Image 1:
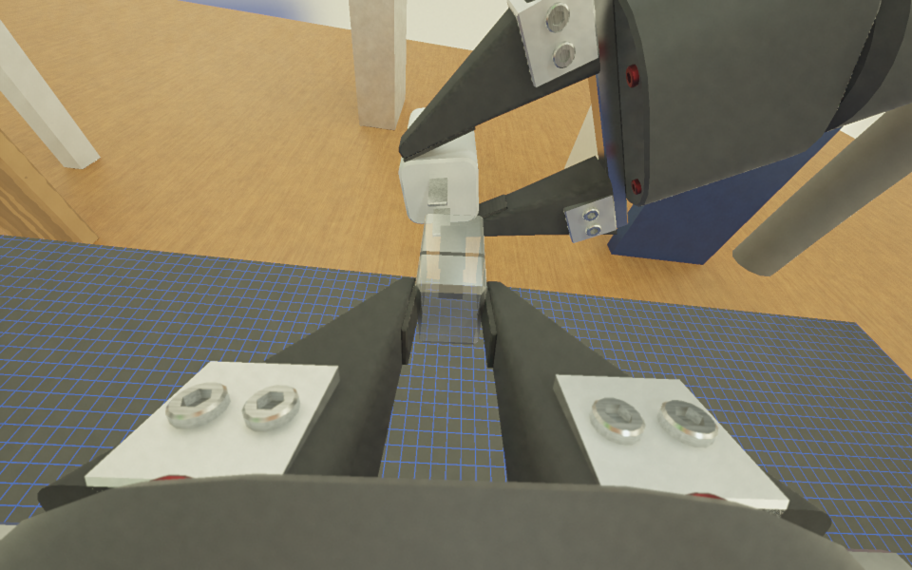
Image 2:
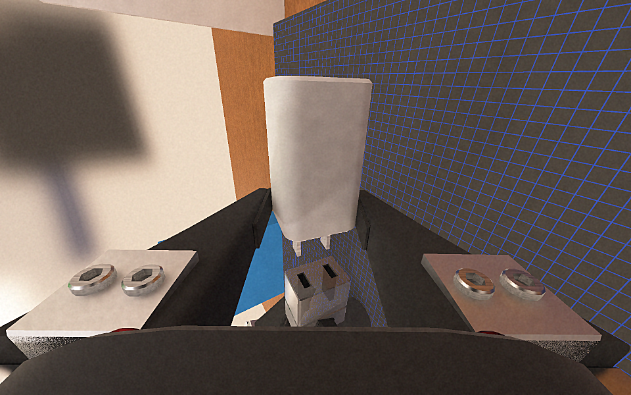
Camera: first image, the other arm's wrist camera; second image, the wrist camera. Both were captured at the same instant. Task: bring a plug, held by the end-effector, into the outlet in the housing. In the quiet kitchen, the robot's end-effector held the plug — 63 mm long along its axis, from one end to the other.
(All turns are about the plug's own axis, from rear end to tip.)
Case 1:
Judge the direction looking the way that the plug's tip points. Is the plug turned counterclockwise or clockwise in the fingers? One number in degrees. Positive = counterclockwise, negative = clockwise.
21
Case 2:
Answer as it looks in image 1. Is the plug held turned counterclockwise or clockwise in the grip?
Clockwise
